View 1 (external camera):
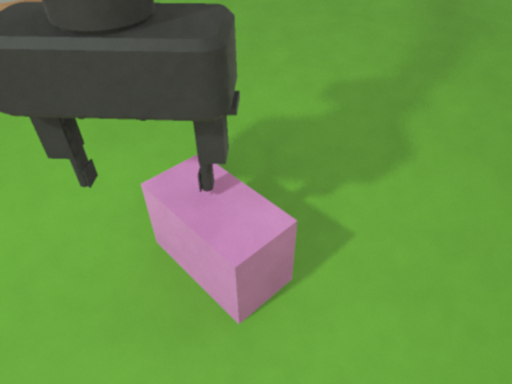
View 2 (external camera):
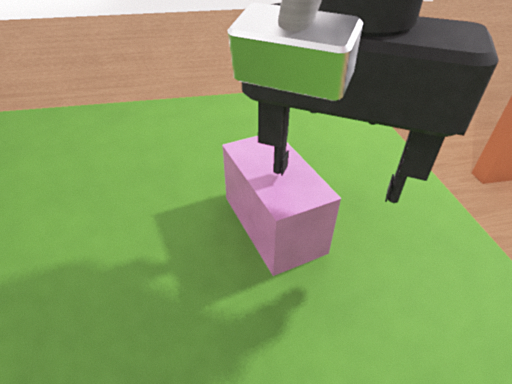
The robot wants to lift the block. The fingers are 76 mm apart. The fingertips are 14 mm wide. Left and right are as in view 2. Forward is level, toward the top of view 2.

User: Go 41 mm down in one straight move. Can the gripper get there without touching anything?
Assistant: No
